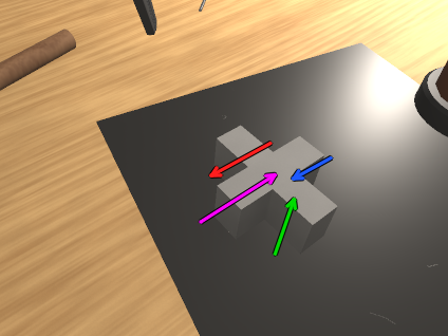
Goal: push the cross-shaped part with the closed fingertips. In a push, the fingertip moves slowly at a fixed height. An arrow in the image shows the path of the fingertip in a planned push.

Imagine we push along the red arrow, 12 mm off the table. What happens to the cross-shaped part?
It slides, and turns counterclockwise by about 45° (seen from above).
